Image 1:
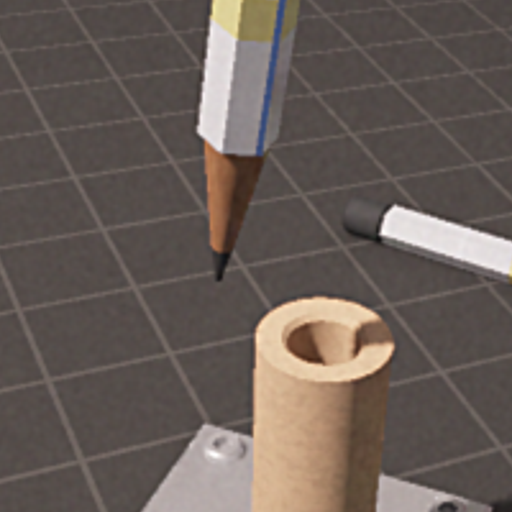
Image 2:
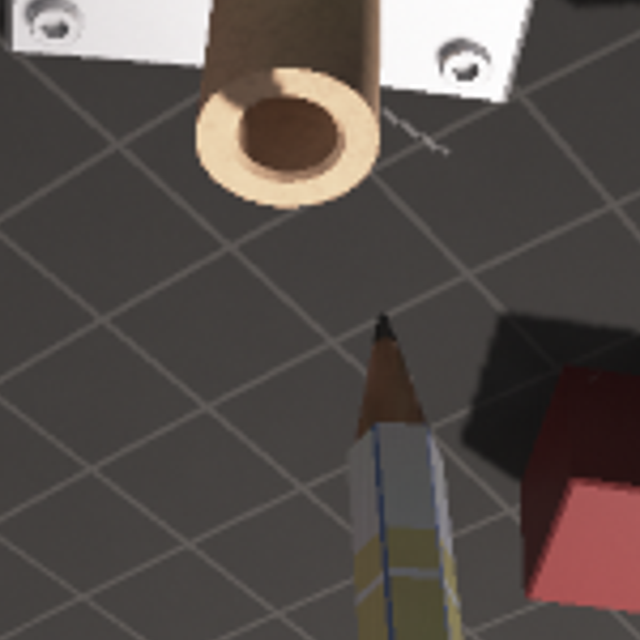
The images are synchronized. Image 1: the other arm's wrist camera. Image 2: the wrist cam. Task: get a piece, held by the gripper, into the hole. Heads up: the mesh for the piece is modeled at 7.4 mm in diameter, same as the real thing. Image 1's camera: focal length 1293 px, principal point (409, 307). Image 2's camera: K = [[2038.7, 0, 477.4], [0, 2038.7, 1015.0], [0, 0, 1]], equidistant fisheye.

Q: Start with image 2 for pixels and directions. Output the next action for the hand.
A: Swing the piece's back end 3° to the left and 7° further from the camera, pivoting on its leading end. Move the piece 8.4 mm to the left and 9.5 mm nearer to the camera. Then slide it straight in.
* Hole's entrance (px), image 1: (324, 338)
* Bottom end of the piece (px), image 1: (218, 279)
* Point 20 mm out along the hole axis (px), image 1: (334, 182)
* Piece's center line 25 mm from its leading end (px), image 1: (247, 66)
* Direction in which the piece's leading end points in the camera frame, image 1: [-0.20, 0.75, 0.63]
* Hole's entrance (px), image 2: (287, 139)
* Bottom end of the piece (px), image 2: (382, 316)
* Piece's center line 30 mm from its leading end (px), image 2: (404, 565)
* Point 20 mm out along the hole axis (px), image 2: (276, 303)
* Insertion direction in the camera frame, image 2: [-0.02, -0.90, 0.44]
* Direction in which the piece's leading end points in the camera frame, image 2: [-0.08, -0.84, 0.54]
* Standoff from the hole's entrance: 11.3 mm
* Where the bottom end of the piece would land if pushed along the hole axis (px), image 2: (384, 226)
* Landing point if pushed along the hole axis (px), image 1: (217, 367)
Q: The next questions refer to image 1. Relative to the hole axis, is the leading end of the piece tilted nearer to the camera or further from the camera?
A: Further
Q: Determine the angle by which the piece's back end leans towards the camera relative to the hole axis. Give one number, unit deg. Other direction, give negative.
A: 5
